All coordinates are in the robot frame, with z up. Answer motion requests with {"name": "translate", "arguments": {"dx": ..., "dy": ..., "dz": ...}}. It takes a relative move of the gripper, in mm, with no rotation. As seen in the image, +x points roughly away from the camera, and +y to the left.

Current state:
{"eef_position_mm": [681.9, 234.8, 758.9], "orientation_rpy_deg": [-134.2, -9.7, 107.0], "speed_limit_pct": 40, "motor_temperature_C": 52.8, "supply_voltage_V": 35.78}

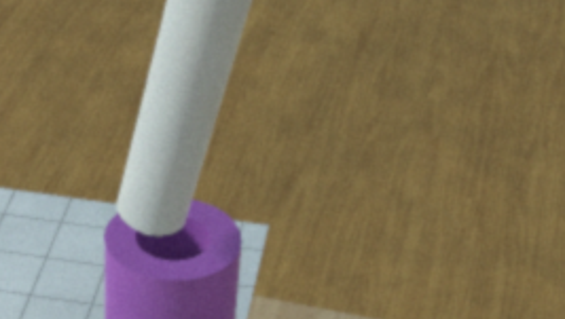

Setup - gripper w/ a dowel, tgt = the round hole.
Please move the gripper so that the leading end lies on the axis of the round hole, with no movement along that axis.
{"name": "translate", "arguments": {"dx": 4.9, "dy": -4.3, "dz": 0.0}}
